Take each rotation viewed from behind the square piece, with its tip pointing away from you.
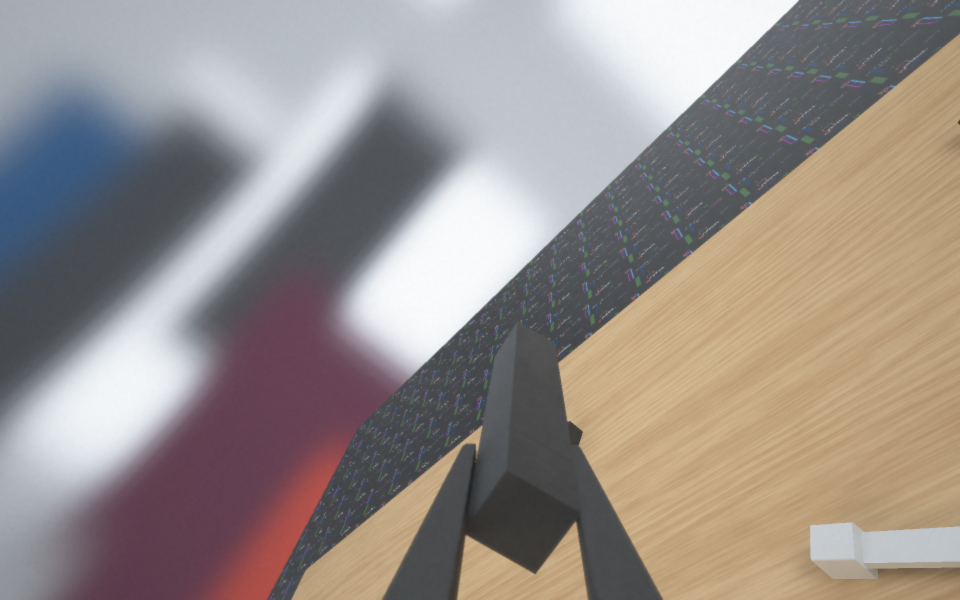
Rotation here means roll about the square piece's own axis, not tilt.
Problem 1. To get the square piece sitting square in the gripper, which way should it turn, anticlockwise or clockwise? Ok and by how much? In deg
32 degrees anticlockwise
